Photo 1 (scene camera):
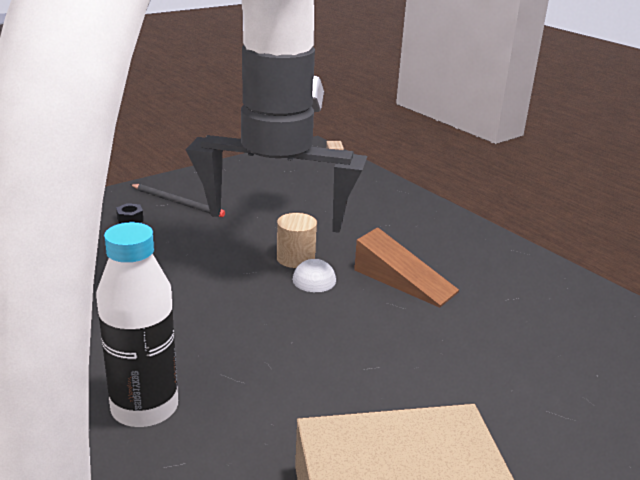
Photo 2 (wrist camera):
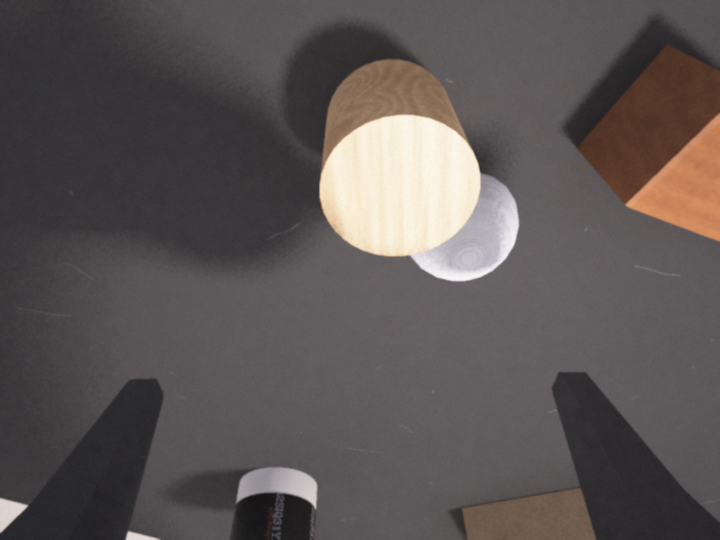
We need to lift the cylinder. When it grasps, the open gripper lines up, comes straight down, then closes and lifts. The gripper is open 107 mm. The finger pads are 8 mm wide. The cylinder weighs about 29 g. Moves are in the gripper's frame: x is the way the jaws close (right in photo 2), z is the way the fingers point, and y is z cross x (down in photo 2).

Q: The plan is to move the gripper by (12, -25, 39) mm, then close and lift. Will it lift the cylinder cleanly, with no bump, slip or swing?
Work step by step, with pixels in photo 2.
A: Open fingertips: (218, 225) and (573, 220)
Their height above the table: 23 mm
Way in: clear.
The fingers overlap it by 18 mm from their tips.
They meet a corner or a slope.
That's too steep for friction to hold.
Answer: No
